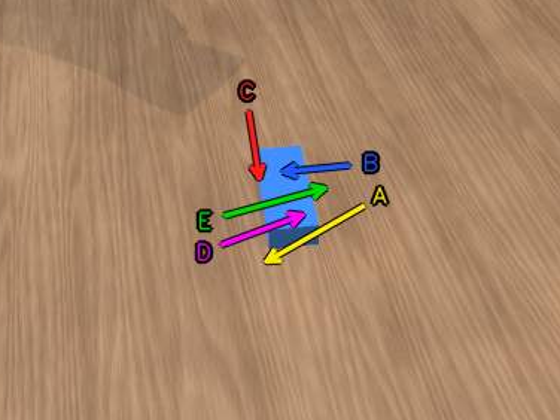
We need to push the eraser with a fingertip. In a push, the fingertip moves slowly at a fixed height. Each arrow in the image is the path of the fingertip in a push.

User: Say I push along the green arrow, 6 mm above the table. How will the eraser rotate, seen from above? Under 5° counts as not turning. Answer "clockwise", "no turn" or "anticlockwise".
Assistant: anticlockwise
